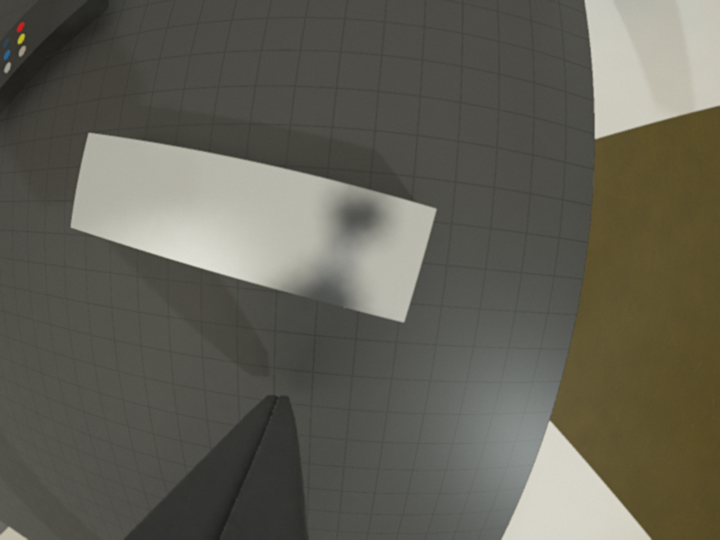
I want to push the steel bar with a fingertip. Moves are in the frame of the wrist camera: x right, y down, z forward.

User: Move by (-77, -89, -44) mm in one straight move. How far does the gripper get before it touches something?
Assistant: All the way

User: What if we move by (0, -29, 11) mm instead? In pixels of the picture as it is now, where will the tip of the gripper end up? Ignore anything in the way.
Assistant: (282, 341)

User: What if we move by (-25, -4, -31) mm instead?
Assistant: (199, 420)

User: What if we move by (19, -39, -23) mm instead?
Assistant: (311, 331)
